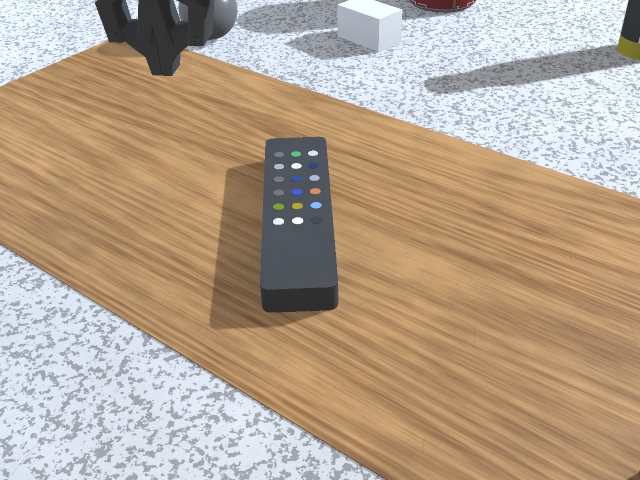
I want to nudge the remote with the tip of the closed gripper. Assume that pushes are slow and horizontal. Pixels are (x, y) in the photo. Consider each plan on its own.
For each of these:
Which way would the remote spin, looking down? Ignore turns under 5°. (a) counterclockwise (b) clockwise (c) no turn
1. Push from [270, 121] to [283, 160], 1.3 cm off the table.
c
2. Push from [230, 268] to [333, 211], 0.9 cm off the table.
a
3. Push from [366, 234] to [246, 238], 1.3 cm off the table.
b
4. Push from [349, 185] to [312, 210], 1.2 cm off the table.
c
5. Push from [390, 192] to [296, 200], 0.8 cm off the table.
a
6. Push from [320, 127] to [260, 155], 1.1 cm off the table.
a
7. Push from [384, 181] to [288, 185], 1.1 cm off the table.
a
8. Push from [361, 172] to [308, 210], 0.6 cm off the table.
a
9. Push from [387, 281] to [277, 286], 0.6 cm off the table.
b
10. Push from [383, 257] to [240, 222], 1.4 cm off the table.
b
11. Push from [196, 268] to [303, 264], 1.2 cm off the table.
a
